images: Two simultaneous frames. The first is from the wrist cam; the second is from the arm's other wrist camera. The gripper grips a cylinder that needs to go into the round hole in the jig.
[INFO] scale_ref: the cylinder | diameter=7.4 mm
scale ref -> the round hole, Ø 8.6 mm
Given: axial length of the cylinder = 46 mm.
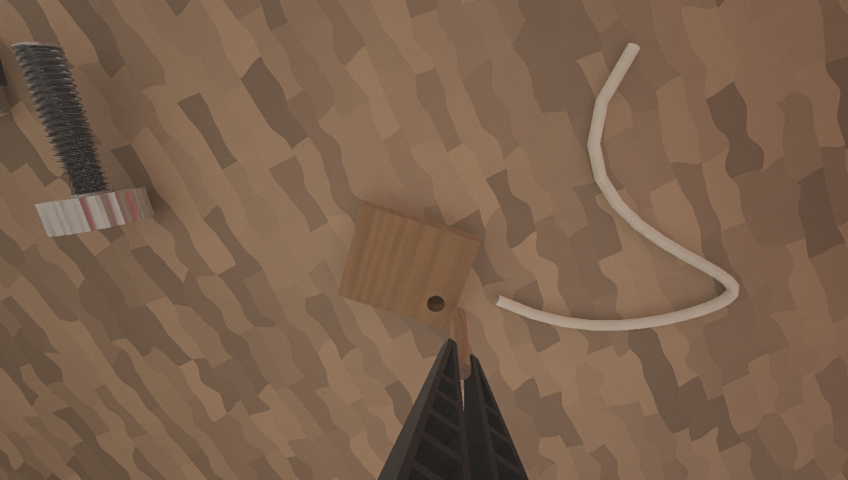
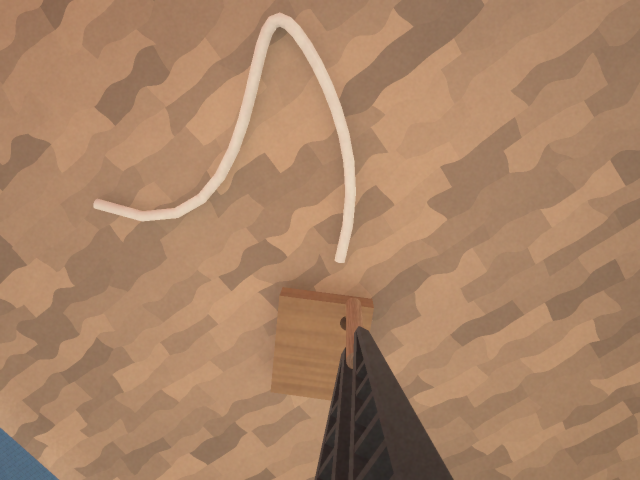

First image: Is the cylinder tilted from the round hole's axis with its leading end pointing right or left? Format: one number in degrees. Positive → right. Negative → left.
0

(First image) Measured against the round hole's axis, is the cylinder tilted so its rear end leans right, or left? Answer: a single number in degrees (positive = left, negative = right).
0

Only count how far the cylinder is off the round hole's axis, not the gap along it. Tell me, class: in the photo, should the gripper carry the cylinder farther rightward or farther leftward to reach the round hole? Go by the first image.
It should carry it farther leftward.

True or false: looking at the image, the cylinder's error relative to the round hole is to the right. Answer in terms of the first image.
True

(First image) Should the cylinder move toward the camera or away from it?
toward

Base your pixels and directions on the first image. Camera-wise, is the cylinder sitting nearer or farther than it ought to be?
farther

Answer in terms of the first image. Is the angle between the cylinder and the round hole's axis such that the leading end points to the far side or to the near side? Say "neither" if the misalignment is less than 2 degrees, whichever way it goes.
neither
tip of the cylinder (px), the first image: (457, 314)
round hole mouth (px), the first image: (435, 304)
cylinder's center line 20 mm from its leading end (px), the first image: (458, 335)
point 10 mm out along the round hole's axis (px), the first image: (435, 313)
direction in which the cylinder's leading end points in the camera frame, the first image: [0.06, -0.28, 0.96]
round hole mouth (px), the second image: (348, 323)
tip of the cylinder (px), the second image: (353, 304)
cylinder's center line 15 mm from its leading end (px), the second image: (354, 319)
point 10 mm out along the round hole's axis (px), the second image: (348, 333)
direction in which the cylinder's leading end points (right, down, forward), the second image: [0.06, -0.28, 0.96]
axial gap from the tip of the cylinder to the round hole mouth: 2.1 mm
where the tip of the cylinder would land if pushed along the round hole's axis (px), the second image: (353, 302)
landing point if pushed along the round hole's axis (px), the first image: (457, 312)

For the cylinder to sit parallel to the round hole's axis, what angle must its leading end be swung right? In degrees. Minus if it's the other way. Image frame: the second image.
0
